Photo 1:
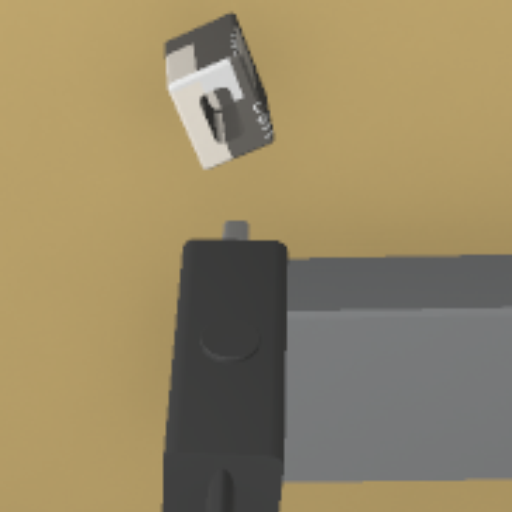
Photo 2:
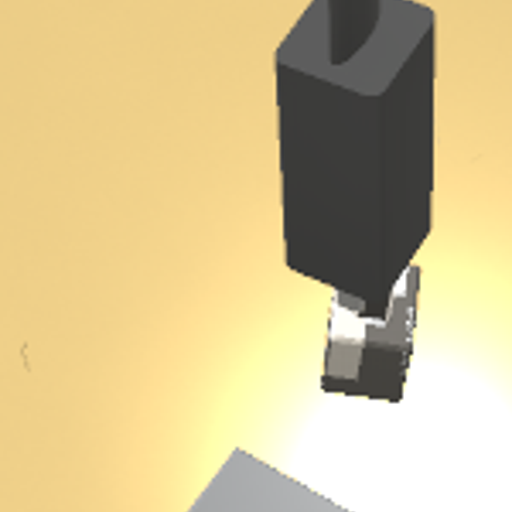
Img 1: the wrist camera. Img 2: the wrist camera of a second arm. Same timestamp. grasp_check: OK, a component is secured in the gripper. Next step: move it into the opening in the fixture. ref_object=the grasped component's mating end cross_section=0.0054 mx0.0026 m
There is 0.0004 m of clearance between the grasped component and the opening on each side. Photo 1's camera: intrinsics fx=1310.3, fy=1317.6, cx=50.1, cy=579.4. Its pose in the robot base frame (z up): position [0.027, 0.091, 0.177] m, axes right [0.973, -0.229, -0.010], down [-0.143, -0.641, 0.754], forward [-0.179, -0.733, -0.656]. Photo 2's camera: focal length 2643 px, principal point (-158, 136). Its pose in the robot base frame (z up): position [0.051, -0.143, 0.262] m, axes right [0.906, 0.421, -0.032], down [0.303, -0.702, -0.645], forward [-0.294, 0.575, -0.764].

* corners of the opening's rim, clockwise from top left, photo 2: (362, 273), (395, 278), (390, 327), (356, 322)
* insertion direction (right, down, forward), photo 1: [0.01, -0.75, 0.66]
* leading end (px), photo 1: (235, 241)
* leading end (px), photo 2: (359, 289)
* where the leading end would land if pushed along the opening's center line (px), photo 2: (346, 357)
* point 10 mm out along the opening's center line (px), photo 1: (230, 169)
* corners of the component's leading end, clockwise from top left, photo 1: (223, 218), (249, 219), (246, 262), (221, 261)
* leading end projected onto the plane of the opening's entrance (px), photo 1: (226, 181)
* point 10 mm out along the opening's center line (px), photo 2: (389, 237)

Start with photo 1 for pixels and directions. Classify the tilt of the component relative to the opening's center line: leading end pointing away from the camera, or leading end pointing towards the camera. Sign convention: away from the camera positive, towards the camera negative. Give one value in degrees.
-2.0

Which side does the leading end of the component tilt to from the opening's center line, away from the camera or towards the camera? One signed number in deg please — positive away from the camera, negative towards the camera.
-2.0

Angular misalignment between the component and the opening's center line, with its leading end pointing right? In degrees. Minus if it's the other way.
6.9

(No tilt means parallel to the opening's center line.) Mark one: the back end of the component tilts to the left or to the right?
left
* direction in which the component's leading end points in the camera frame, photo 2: [0.16, 0.65, 0.74]
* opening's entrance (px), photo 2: (376, 300)

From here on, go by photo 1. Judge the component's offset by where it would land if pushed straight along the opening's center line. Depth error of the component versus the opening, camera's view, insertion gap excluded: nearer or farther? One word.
farther

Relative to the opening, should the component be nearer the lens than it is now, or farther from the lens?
Nearer

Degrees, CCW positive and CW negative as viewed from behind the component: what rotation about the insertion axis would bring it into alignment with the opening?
22.5°

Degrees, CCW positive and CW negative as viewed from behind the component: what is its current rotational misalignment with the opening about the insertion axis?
-22.5°
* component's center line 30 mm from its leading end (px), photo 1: (223, 455)
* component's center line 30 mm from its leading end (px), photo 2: (355, 75)
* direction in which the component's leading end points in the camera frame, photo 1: [0.12, -0.79, 0.60]
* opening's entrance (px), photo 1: (222, 115)
